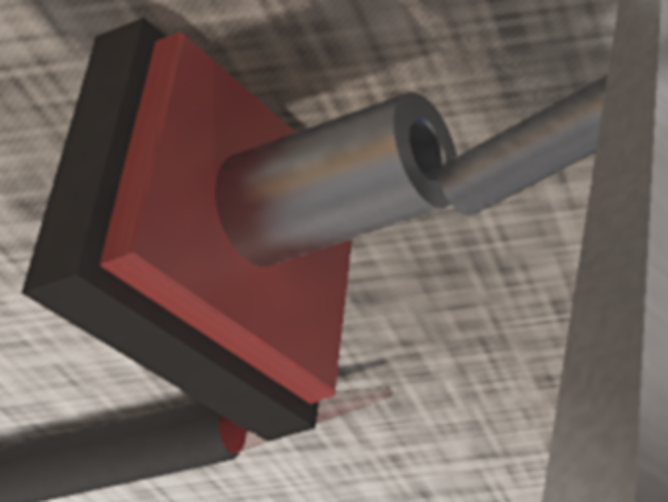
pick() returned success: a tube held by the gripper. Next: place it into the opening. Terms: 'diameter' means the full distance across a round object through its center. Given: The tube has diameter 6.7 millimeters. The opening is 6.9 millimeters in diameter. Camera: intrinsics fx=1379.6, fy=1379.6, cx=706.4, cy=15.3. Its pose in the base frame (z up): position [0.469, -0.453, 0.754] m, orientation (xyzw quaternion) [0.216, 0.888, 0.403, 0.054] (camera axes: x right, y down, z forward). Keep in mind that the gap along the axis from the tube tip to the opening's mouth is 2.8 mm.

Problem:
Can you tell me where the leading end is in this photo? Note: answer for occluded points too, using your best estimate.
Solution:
(461, 188)
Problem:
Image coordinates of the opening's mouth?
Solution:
(427, 149)
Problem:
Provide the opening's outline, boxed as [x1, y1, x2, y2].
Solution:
[410, 119, 444, 179]
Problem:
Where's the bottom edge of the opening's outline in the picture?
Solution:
(437, 179)
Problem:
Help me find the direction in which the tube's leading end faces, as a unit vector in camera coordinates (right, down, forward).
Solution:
[-0.82, 0.44, 0.37]
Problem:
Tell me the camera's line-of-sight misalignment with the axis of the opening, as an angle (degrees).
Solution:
63°
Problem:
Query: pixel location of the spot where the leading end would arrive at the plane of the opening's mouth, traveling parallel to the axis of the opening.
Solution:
(439, 195)
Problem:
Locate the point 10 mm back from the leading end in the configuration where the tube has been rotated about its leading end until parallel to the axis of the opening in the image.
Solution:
(541, 161)
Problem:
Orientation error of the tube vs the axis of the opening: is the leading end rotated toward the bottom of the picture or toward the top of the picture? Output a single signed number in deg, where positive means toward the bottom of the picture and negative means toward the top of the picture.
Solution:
8
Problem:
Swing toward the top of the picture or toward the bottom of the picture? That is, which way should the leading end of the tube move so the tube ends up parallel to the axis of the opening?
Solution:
up
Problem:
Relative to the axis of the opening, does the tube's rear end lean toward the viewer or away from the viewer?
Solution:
toward
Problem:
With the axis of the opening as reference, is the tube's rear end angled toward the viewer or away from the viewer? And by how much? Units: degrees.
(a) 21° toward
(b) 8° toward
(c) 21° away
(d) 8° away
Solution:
b
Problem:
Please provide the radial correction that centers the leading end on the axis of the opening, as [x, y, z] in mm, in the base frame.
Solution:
[-0.1, -2.9, -4.4]
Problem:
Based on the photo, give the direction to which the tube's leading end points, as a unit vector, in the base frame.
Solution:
[0.99, 0.16, 0.02]
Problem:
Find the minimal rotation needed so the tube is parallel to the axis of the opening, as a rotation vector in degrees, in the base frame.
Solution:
[0, 1, -11]
